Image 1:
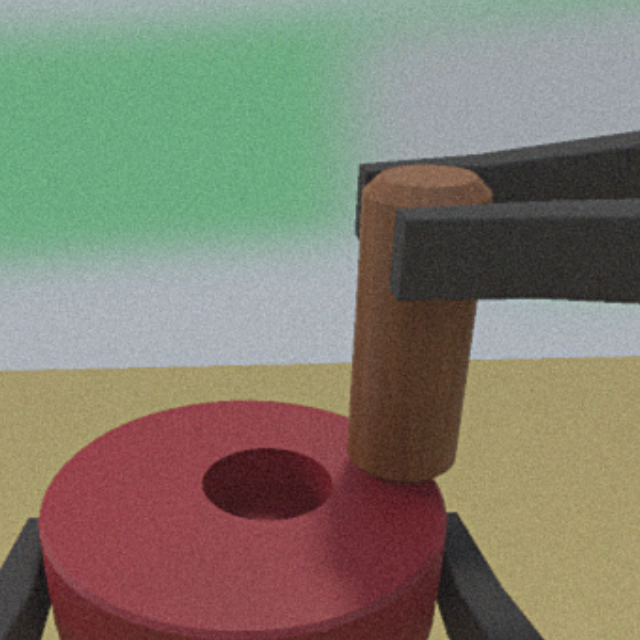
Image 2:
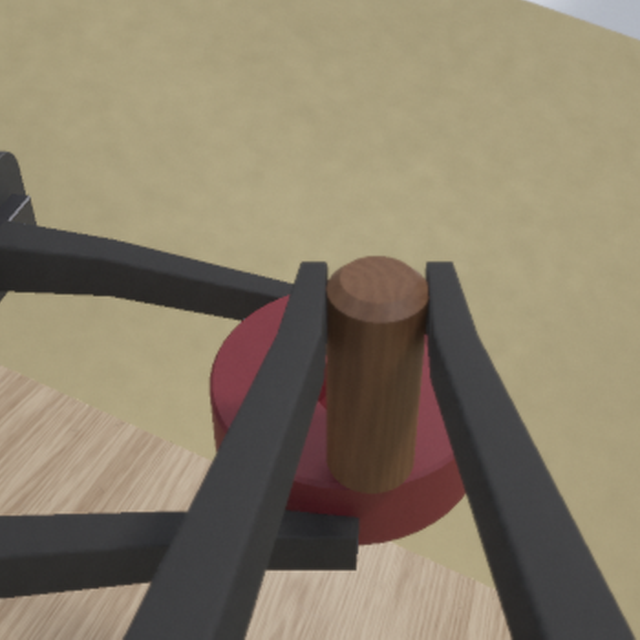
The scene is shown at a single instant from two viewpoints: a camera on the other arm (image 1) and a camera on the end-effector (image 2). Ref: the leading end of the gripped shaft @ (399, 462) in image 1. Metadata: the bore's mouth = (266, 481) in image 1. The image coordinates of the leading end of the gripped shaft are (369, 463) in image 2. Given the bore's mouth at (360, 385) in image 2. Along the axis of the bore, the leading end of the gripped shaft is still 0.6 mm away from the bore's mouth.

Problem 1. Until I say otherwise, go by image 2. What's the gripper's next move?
Move the gripped shaft 2.2 mm left and 19.3 mm farther from the camera. Then guide it straight in.
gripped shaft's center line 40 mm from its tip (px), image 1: (427, 177)
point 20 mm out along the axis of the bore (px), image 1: (267, 352)
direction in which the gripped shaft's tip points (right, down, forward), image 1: [0.04, 0.86, 0.50]
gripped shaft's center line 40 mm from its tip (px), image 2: (378, 279)
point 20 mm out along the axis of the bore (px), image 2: (363, 304)
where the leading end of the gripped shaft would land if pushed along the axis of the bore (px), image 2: (369, 466)
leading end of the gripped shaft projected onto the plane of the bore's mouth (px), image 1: (399, 466)
